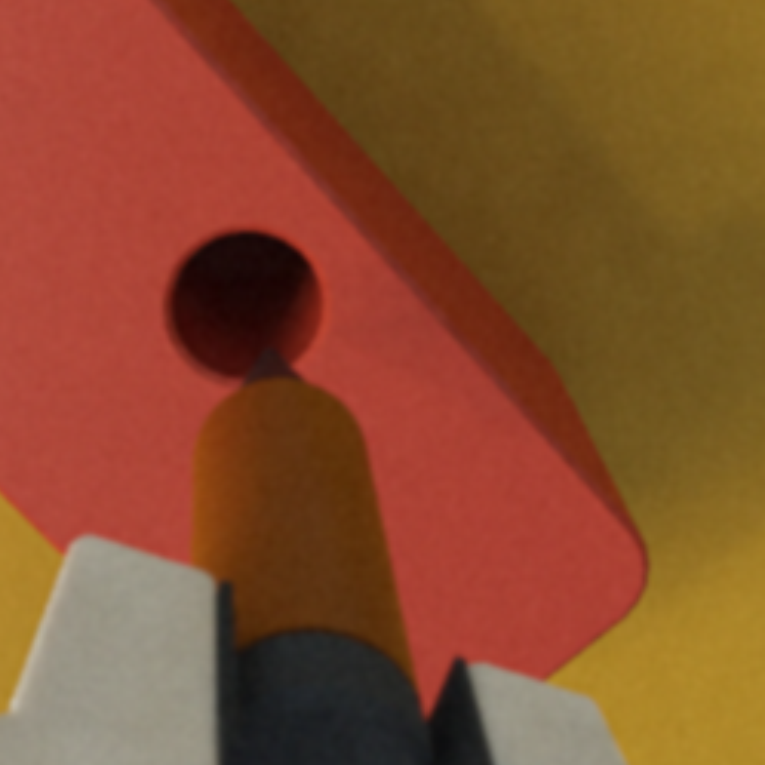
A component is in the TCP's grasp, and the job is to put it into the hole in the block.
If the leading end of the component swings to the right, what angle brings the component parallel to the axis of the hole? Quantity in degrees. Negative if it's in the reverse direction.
0
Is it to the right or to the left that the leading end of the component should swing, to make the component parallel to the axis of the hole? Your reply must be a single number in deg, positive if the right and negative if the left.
0
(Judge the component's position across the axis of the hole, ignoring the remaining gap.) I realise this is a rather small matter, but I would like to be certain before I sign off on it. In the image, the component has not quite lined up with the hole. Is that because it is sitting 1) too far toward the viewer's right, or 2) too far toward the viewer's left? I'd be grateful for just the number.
1
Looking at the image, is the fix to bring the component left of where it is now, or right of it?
The fix is to bring it left.
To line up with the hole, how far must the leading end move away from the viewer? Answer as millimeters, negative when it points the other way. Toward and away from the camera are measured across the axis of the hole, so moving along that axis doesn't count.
-1.5
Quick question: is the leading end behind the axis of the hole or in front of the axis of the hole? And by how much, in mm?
behind, 1.5 mm
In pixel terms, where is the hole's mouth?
[247, 308]
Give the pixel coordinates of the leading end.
[269, 355]
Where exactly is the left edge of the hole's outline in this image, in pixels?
[171, 314]
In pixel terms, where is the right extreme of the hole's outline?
[323, 301]
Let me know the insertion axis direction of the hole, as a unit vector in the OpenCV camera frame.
[0.00, -0.40, 0.92]
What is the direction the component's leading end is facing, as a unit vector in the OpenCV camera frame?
[0.00, -0.40, 0.92]
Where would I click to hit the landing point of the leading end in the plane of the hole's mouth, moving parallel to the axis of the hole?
[266, 320]
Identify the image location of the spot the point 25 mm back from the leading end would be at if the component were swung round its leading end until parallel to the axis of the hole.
[277, 432]
